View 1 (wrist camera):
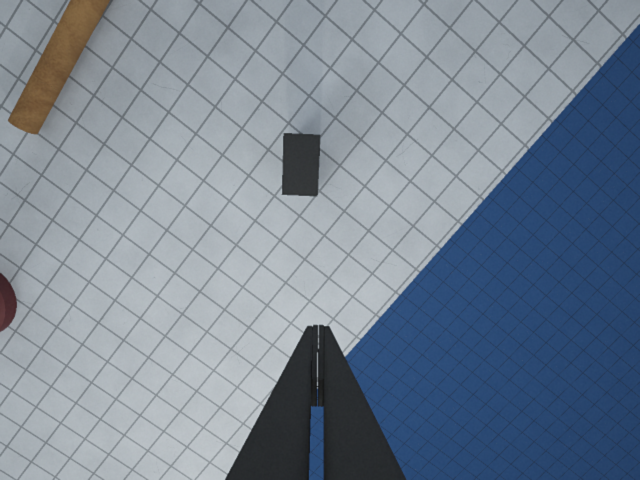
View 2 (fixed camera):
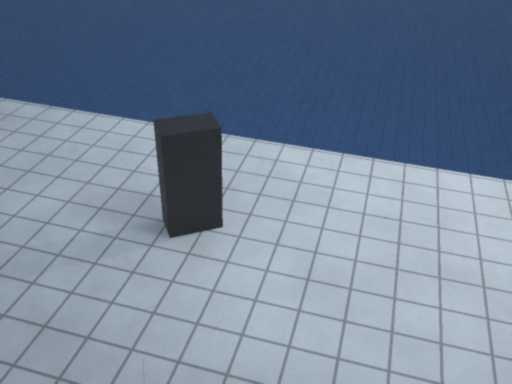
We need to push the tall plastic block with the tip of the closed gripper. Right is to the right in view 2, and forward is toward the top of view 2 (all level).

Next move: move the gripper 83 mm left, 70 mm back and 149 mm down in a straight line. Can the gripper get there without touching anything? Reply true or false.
true
